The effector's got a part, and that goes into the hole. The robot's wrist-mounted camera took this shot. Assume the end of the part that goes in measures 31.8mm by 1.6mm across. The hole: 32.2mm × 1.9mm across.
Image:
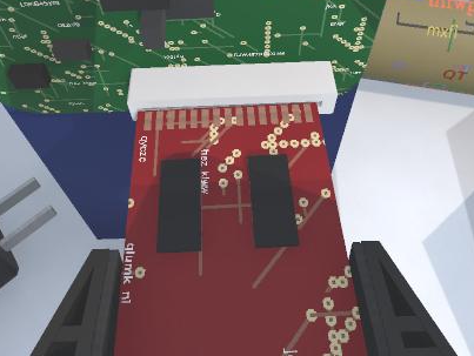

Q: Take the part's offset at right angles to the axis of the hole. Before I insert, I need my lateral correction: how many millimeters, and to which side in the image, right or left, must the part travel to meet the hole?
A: 1 mm, right
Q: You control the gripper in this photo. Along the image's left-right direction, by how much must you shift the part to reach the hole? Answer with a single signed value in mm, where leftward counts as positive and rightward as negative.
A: -1 mm
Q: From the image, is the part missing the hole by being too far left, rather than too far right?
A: Yes
